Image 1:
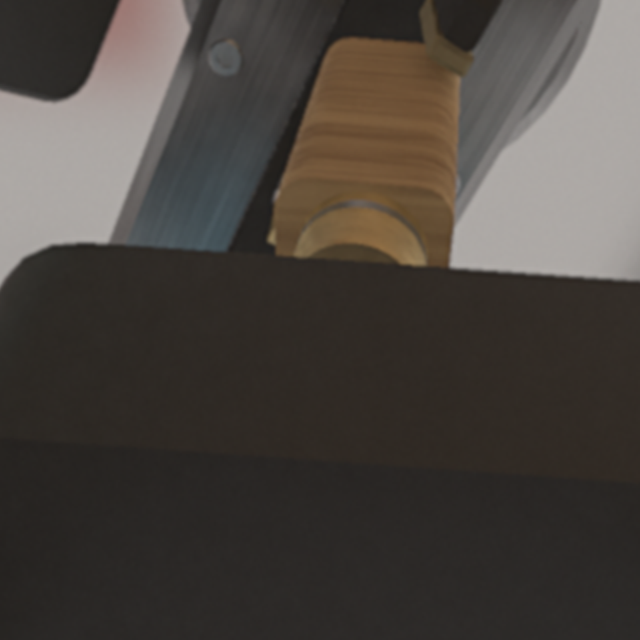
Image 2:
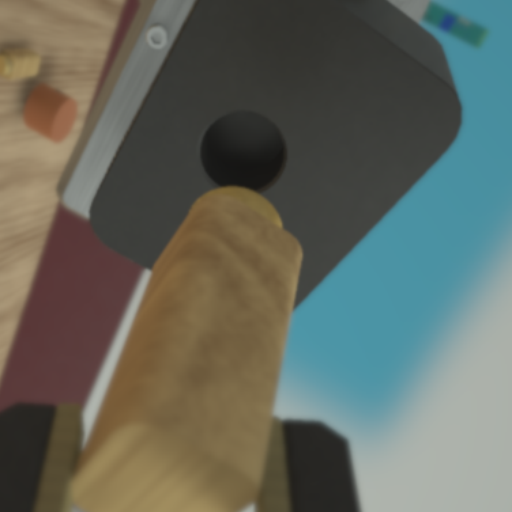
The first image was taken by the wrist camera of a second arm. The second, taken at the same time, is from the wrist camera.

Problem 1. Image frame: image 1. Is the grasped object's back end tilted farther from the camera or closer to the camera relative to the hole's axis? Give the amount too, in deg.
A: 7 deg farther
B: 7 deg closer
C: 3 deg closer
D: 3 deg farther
C

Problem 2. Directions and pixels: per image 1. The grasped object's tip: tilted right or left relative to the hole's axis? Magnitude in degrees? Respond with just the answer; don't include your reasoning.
1 deg left

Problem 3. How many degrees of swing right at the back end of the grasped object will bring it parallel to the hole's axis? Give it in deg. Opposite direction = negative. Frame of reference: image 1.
-1

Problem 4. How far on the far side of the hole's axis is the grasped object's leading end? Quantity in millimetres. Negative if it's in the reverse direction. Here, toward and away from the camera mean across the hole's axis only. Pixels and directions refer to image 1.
0.4

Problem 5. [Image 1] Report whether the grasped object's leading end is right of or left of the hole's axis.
left
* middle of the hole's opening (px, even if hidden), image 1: (355, 463)
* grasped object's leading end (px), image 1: (354, 302)
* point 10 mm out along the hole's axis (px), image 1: (365, 368)
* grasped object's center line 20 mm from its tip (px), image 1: (377, 173)
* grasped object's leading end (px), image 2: (234, 229)
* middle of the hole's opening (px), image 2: (241, 155)
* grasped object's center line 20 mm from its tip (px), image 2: (198, 354)
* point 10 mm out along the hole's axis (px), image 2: (233, 195)
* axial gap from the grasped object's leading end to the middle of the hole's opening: 18.9 mm
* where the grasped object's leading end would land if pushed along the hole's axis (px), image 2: (249, 147)
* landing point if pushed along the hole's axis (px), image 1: (331, 465)
